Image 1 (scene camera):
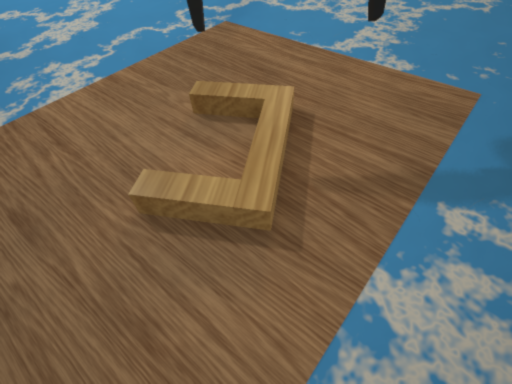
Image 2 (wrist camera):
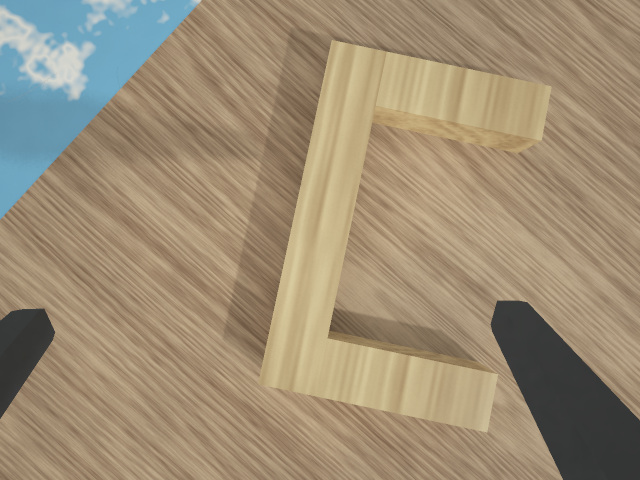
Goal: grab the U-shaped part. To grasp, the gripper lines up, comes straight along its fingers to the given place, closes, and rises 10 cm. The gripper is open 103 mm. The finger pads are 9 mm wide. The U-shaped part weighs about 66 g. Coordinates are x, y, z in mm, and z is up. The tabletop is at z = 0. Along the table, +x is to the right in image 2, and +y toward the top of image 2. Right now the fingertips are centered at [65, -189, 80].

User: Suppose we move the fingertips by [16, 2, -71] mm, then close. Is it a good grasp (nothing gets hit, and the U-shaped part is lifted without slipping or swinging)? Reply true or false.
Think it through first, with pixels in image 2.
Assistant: Open fingertips: [201, 289] and [458, 285]
Their height above the table: 8 mm
Way in: clear.
The fingers overlap it by 16 mm from their tips.
Width at the pads: 23 mm
Once gripped, the pads press on it about 5° from head-on.
Weight: about 66 g
Center of mass: [375, 228]
The pads can hold that.
Answer: true

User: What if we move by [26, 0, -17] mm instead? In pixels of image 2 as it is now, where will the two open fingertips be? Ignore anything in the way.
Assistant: [186, 311] and [564, 305]

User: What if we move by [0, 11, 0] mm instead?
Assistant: [51, 271] and [492, 264]
